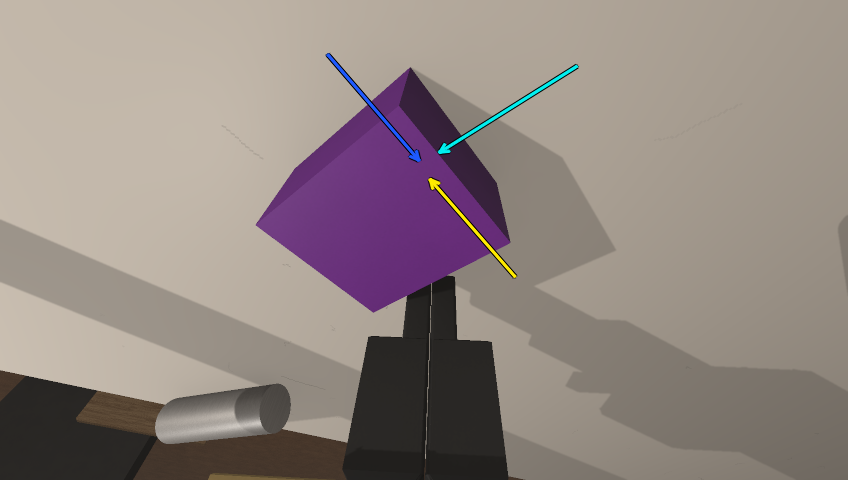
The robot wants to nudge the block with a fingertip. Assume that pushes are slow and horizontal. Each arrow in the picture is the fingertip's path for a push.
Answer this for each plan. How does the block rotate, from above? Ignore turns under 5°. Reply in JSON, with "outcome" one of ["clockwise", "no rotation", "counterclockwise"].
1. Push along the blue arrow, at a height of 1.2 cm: {"outcome": "clockwise"}
